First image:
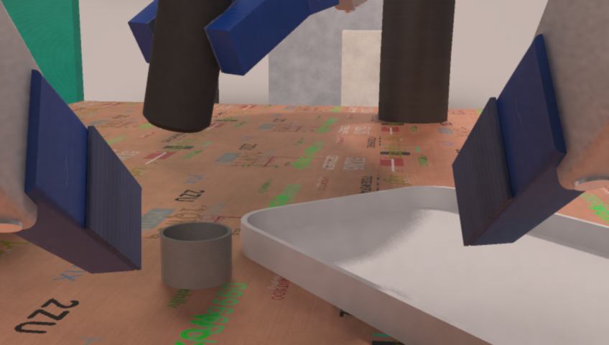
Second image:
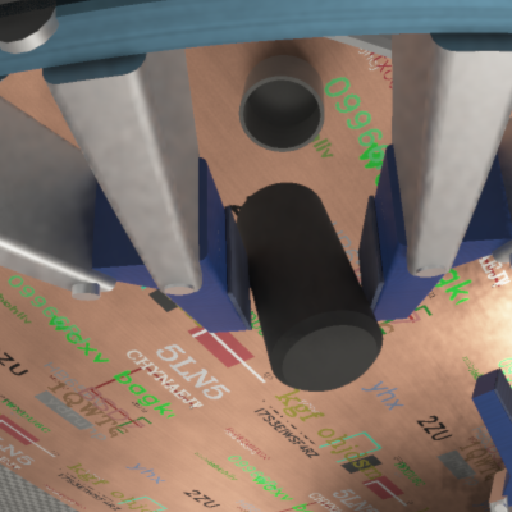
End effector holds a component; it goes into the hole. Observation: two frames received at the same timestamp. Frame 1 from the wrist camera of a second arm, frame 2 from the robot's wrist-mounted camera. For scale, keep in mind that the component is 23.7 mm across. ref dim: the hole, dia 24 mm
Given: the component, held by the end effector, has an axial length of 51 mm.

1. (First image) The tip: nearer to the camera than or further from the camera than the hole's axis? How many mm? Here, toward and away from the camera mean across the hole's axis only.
nearer, 6.6 mm
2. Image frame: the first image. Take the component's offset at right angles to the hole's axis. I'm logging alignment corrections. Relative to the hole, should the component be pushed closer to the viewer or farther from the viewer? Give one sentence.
It should be pushed farther from the viewer.
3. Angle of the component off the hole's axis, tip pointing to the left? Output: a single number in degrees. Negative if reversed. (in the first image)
+10
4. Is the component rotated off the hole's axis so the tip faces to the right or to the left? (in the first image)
left
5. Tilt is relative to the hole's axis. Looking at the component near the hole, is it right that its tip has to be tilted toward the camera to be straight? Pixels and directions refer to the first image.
Yes
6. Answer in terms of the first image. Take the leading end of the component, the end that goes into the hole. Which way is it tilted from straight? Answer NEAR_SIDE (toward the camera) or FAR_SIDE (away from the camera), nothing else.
FAR_SIDE
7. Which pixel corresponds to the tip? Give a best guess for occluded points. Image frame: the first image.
(176, 123)
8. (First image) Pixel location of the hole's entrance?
(195, 231)
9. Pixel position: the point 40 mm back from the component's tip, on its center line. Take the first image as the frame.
(194, 8)
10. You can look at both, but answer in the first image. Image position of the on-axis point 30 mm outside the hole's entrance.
(193, 151)
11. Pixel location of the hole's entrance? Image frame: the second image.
(281, 115)
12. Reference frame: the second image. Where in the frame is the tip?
(279, 216)
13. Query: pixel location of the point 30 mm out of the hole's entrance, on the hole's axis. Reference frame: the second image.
(277, 165)
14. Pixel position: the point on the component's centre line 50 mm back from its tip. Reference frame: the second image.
(329, 356)
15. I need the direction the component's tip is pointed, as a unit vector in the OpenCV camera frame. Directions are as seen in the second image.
[-0.24, -0.61, 0.76]
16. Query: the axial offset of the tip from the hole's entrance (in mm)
41.2 mm
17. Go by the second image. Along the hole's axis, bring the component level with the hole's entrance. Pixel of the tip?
(285, 140)
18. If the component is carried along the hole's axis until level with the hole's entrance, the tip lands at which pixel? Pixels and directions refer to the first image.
(179, 237)
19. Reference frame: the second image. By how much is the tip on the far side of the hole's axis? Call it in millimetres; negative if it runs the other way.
+8.8
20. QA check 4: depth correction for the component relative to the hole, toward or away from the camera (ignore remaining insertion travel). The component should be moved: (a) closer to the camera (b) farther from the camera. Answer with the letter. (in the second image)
a
